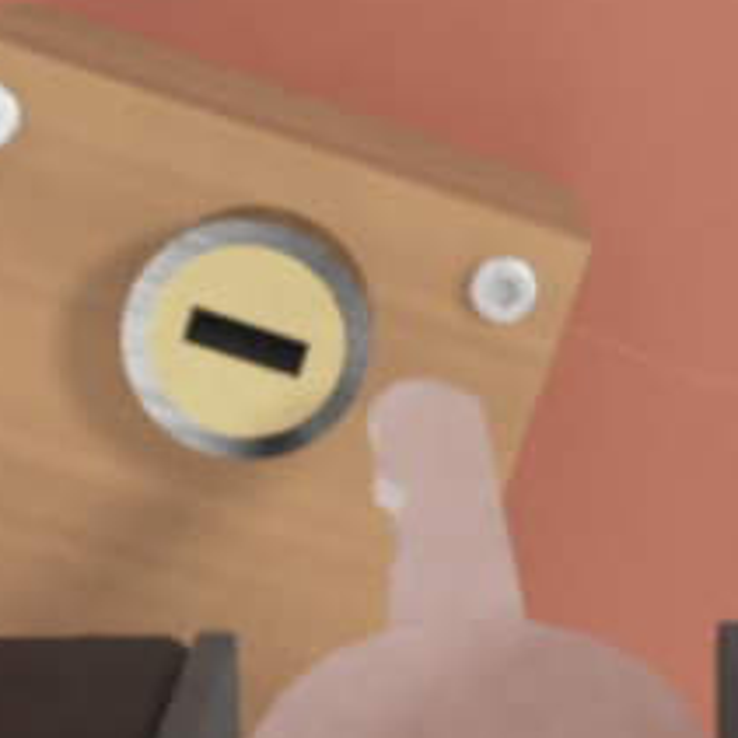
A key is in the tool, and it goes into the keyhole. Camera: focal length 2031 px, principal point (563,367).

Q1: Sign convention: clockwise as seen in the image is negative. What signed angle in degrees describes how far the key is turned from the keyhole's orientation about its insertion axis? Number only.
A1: 20

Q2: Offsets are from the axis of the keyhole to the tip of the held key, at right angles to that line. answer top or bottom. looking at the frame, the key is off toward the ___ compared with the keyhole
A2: bottom

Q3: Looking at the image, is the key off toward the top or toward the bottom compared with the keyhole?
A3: It's off toward the bottom of the image.

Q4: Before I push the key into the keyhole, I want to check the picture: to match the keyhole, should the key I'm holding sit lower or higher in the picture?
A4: higher

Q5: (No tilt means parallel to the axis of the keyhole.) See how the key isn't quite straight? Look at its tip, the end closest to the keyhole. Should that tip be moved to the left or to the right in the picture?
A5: Right

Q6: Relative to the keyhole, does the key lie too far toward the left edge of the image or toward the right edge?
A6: It lies too far toward the right edge.

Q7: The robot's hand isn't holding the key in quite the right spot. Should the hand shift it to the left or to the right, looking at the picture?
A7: It should shift it to the left.

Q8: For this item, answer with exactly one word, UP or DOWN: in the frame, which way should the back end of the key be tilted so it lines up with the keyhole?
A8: UP
